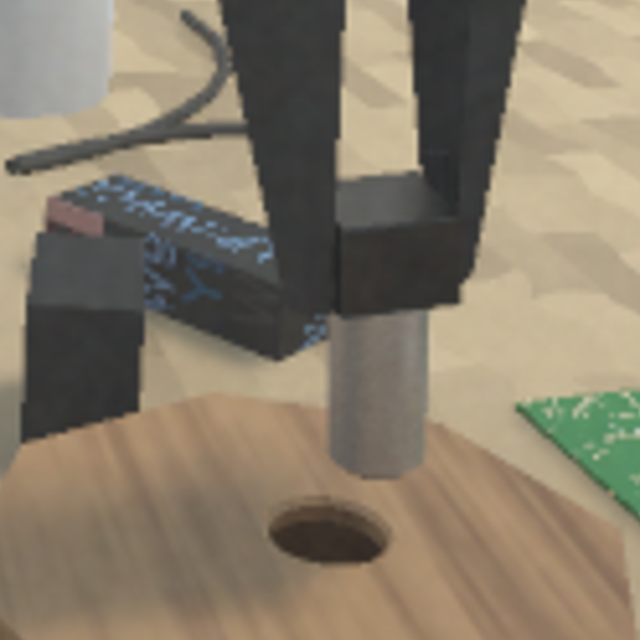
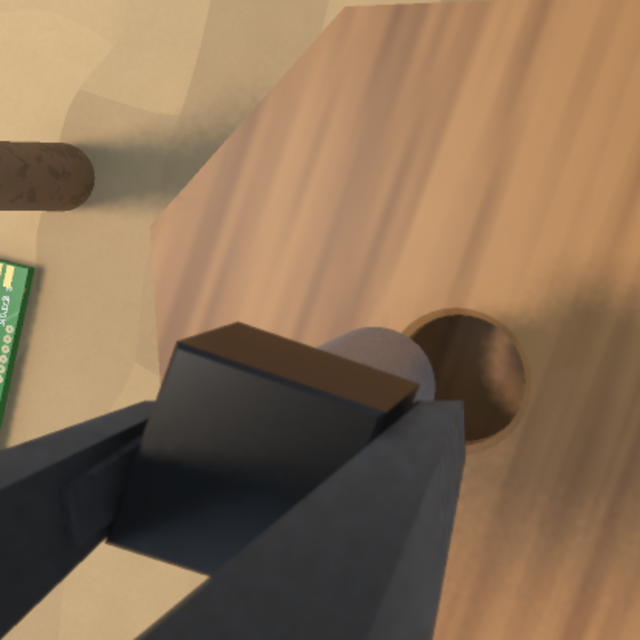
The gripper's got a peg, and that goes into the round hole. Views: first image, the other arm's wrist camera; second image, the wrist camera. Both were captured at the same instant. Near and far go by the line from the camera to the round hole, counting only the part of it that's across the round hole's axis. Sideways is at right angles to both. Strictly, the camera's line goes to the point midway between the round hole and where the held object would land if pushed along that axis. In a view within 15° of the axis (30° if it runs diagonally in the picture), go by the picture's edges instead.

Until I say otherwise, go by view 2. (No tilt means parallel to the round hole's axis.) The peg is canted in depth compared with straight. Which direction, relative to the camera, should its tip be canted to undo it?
Toward the camera
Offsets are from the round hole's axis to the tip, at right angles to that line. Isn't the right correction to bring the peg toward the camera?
Yes
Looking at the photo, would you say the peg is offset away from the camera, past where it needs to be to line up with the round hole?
Yes
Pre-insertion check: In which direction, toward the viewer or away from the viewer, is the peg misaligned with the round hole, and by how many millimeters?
Away from the viewer, 5.5 mm
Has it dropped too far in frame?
No
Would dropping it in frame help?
Yes
